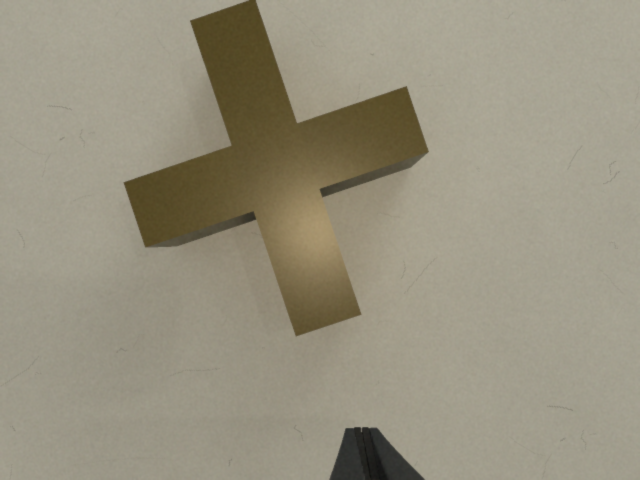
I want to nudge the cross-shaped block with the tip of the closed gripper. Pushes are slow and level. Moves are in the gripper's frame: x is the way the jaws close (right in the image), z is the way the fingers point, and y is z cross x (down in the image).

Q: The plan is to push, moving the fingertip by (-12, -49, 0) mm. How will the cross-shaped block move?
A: It slides along with almost no turn.
